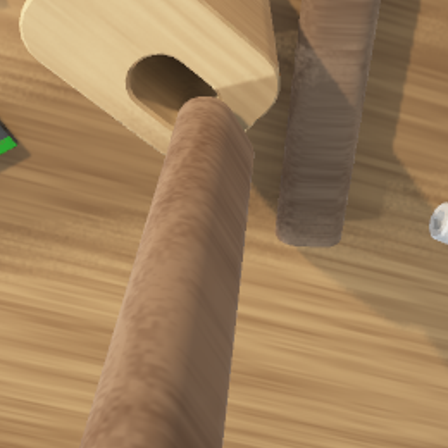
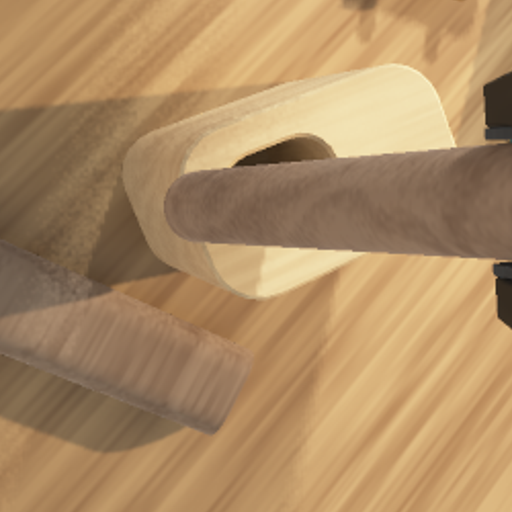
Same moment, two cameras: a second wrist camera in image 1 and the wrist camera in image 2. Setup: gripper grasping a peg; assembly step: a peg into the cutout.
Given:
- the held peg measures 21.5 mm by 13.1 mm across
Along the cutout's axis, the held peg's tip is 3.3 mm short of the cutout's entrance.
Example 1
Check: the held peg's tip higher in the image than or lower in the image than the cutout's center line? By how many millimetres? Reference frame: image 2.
5.8 mm lower
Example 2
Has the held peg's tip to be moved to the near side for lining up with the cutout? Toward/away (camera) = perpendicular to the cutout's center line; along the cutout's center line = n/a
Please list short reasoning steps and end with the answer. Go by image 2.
Image 2: tip at [222, 204], cutout at [282, 180]
Image 1: tip at [215, 138], cutout at [174, 95]
Let g be the gap along the axis, d the offset away from image 2's camera, and s the offset downward in image 2
s ≈ 5.8 mm
In image 2 it looks -10.1 mm out along the axis: 0.3 g + 0.95 d - 0.05 s = -10.1
In image 1 it looks 8.9 mm out along the axis: 0.51 g - 0.8 d - 0.32 s = 8.9
Solving: g = 3.3 mm, d = -11.4 mm
Answer: no
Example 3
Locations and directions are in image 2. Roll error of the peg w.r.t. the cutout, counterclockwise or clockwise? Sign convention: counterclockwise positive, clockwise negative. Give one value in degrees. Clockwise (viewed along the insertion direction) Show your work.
Across its tip, its midline runs from [219, 168] to [225, 239]
Matched to the cutout, that would run from [209, 171] to [235, 236]
So it's rolled about 17° clockwise
Answer: -17
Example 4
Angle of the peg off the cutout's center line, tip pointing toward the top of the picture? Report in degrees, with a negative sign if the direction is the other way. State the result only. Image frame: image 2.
-4
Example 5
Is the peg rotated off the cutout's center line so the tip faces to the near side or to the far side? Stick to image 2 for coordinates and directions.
near side
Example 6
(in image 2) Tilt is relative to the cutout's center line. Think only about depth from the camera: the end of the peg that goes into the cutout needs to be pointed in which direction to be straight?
Away from the camera
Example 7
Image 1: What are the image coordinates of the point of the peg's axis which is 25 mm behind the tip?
[203, 197]
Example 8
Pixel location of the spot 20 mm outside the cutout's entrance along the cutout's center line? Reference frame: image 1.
[171, 145]
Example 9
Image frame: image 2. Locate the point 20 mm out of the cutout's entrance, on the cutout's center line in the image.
[316, 183]
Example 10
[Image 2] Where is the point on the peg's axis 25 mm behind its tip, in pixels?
[280, 203]
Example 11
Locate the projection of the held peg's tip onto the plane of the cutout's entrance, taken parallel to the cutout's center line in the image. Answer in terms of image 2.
[218, 203]
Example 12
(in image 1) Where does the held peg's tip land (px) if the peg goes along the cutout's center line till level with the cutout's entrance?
[215, 130]
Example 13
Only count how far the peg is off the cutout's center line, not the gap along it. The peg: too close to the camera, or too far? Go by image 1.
Too far
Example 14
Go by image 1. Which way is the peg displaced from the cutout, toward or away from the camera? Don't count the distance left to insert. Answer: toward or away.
away
